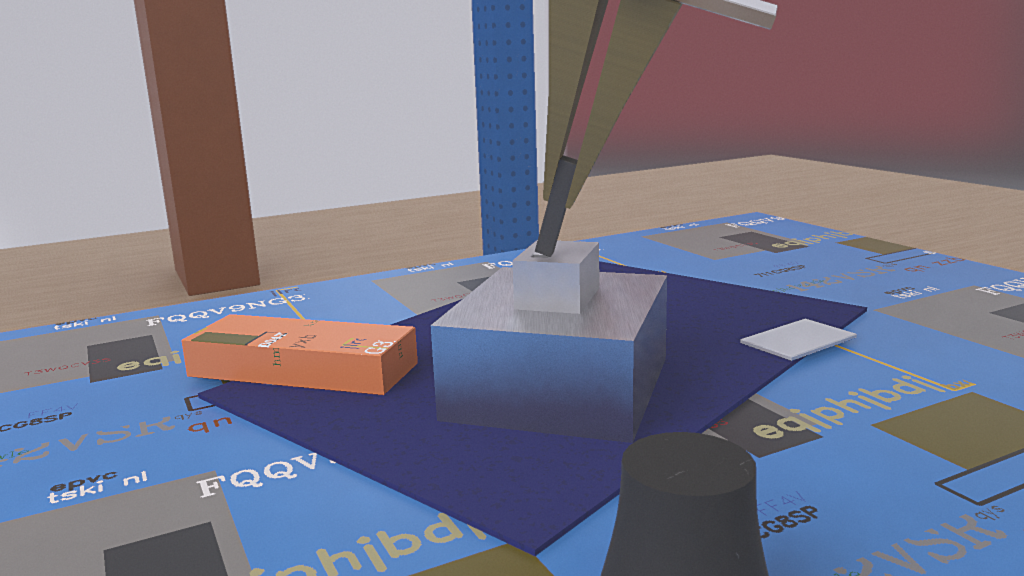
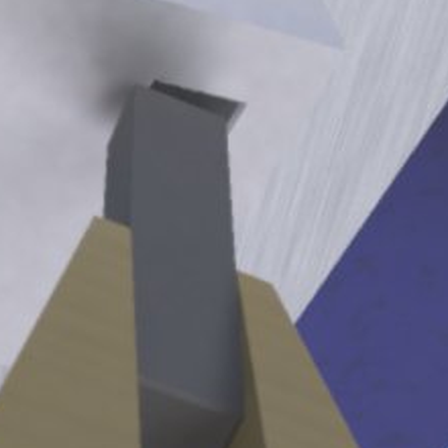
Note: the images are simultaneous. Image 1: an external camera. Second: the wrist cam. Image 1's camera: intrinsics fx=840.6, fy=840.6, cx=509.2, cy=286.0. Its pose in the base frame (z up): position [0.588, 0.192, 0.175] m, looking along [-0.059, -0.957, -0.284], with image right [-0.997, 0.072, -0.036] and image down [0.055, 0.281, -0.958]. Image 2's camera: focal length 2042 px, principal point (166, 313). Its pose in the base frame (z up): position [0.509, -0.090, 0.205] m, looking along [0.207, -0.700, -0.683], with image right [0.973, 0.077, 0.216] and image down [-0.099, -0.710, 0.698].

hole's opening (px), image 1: (540, 255)
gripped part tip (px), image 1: (544, 252)
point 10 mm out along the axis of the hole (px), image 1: (539, 235)
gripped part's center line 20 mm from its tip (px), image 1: (554, 216)
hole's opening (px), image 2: (181, 122)
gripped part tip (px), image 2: (166, 130)
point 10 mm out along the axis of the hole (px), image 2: (208, 198)
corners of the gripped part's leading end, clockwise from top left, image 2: (135, 80), (226, 117), (197, 178), (107, 142)
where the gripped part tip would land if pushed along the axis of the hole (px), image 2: (162, 116)
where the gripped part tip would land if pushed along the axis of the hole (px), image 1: (544, 255)
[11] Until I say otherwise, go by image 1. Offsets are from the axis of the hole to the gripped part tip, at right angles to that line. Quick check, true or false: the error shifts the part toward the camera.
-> True
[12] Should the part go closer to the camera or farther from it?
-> Farther
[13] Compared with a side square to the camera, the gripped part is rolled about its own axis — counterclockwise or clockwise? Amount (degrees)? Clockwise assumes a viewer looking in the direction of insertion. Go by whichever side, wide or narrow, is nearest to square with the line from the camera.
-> 8 degrees clockwise
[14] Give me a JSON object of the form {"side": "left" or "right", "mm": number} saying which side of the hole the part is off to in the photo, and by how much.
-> {"side": "right", "mm": 1.9}
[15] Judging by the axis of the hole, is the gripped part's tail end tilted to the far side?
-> no
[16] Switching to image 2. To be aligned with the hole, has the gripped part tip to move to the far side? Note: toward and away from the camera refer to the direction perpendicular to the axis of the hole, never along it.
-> yes
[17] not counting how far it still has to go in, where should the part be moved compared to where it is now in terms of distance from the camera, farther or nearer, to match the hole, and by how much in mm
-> farther, 1.4 mm
